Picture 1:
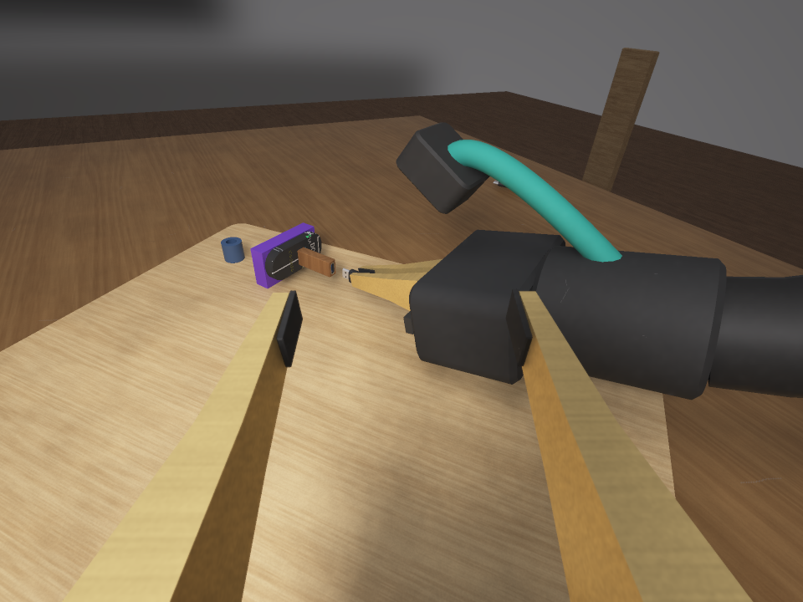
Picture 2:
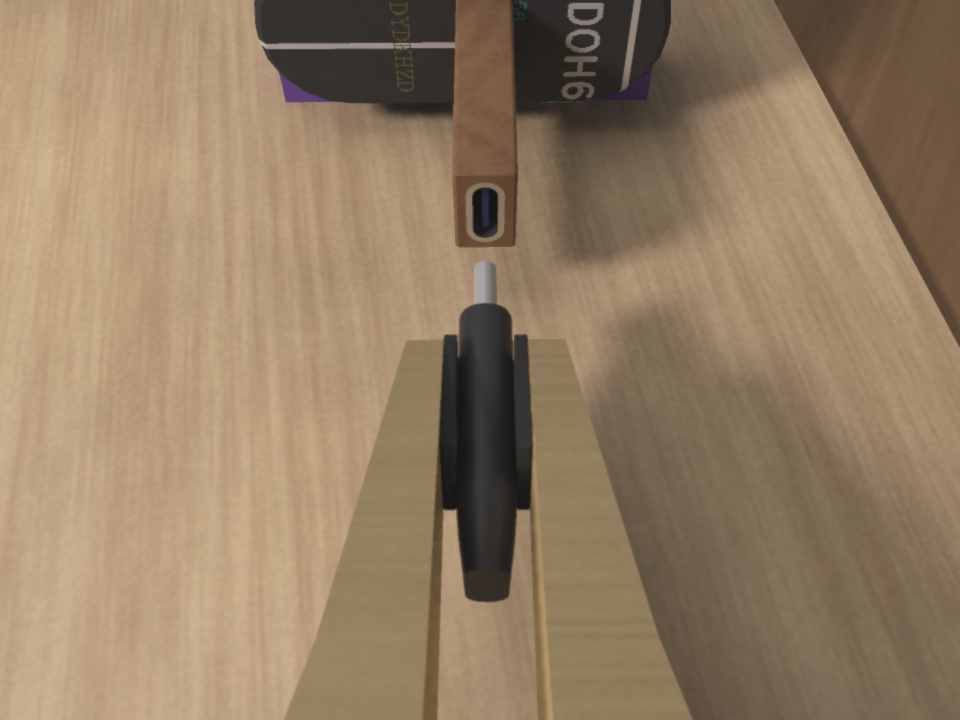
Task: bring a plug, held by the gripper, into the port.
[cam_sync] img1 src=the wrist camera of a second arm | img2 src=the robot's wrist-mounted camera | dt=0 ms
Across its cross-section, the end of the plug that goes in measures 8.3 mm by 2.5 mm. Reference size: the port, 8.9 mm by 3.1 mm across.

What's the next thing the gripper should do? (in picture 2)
It's lined up and straight, so push it straight in.

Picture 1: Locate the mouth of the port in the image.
[332, 268]

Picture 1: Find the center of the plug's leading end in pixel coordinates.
[343, 272]

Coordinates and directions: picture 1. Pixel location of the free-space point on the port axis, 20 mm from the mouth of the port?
[353, 276]

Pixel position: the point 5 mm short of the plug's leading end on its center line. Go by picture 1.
[348, 274]

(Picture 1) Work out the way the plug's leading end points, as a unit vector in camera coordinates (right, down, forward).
[-0.85, -0.34, 0.41]

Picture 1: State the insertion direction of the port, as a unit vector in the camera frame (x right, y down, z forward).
[-0.85, -0.34, 0.41]

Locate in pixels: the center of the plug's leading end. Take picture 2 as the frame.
[485, 282]

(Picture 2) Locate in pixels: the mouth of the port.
[485, 213]

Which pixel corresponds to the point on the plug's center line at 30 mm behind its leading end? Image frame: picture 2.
[486, 526]

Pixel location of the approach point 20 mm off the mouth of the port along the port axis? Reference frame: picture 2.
[486, 350]

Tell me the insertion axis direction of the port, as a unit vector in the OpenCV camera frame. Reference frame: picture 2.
[0.00, -0.83, 0.56]

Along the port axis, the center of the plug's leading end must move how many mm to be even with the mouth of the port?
10.7 mm

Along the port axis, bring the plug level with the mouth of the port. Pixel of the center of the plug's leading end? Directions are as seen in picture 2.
[485, 213]

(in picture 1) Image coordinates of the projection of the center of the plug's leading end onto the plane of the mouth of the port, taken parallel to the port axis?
[332, 268]
